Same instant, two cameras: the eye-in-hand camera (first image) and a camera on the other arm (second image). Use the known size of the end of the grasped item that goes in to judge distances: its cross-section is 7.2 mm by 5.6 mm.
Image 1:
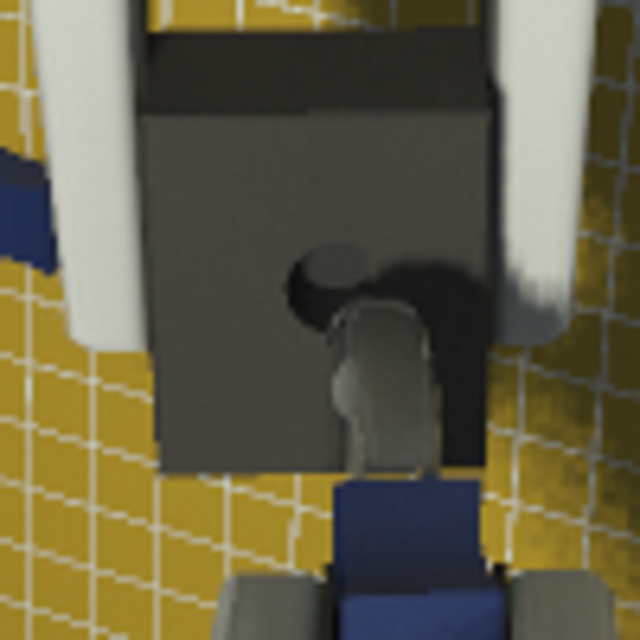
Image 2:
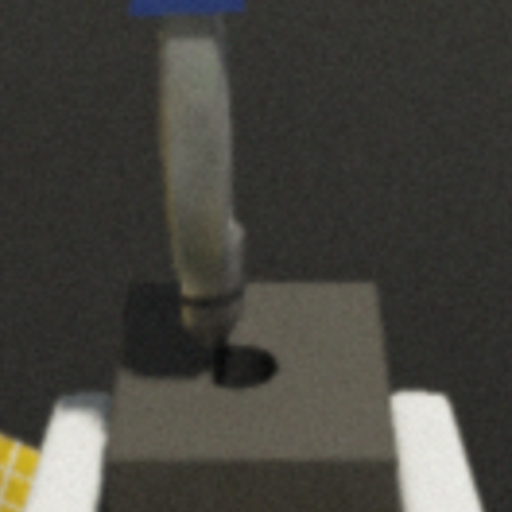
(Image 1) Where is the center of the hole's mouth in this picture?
[337, 289]

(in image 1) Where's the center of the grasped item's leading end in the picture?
[374, 315]

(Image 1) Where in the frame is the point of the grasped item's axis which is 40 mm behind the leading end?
[412, 616]

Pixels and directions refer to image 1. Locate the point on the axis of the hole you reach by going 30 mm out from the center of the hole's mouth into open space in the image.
[342, 497]

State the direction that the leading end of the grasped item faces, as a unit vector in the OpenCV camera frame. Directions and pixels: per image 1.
[-0.09, -0.42, 0.90]

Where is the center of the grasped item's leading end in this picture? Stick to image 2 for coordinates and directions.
[209, 337]

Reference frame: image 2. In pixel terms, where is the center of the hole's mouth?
[237, 366]

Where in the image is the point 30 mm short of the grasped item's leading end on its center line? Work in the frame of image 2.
[192, 40]

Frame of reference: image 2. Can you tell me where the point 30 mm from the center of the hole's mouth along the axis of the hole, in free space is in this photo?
[236, 71]

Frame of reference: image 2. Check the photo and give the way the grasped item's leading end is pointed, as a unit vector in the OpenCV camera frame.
[0.04, 0.91, 0.42]

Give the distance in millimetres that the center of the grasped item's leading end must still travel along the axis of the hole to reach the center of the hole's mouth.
3 mm

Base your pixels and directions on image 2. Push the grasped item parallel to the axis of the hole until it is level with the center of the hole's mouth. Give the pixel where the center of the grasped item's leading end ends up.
[209, 360]

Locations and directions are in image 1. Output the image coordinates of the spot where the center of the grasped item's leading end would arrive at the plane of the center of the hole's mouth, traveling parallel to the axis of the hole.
[373, 300]

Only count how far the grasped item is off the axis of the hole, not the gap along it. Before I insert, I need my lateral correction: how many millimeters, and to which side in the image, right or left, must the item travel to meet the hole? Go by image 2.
3 mm, right

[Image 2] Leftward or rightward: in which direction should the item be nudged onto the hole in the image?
Rightward

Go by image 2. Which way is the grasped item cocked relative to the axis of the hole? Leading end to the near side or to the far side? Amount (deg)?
0 degrees

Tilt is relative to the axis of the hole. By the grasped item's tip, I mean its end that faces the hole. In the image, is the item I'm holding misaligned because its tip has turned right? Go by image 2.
Yes

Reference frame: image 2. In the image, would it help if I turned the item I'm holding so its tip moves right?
No

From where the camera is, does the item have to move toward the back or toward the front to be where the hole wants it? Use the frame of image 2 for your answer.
front

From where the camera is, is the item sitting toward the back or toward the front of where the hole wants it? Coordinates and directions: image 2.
back
